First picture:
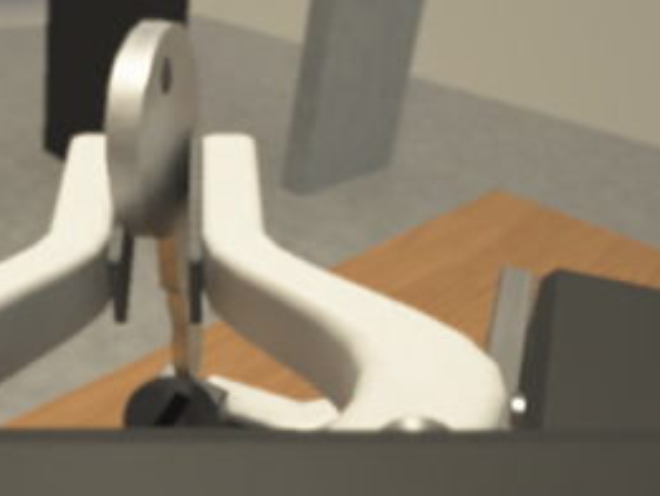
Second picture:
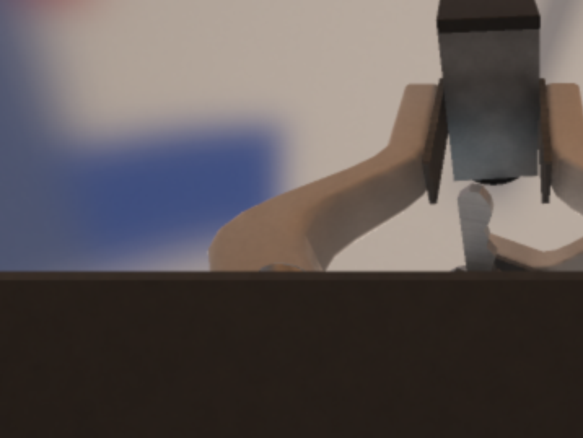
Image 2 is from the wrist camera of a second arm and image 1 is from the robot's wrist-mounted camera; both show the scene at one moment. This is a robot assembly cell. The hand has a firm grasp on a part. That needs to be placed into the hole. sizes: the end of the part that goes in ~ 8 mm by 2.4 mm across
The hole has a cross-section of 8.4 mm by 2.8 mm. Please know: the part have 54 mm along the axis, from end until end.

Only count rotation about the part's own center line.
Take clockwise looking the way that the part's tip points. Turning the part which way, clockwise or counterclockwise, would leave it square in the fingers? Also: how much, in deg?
Counterclockwise, 13°

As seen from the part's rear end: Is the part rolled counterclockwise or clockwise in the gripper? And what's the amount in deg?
Clockwise, 13°

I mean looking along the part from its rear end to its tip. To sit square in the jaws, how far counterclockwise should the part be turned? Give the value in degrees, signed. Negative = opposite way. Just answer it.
13
